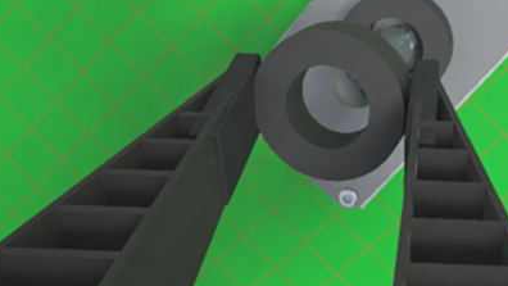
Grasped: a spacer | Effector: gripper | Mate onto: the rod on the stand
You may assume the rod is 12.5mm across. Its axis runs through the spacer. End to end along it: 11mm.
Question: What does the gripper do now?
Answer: It's lined up and straight, so guide it straight on.
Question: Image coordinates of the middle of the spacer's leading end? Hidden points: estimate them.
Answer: (341, 93)
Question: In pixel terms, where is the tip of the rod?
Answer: (352, 87)
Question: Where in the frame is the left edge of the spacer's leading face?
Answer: (271, 90)
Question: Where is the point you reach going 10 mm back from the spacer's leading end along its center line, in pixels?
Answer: (328, 106)
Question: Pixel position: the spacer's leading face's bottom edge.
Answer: (344, 163)
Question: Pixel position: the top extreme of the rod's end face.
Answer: (352, 72)
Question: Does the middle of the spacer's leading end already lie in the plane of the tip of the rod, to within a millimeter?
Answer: No
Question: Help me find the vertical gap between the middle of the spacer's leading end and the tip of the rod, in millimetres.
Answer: 10.6
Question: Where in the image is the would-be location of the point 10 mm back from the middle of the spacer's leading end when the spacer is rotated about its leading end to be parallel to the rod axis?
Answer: (329, 105)
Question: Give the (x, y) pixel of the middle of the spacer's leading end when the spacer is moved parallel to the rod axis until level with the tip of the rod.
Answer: (353, 82)
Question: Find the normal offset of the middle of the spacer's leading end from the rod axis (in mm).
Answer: 1.5
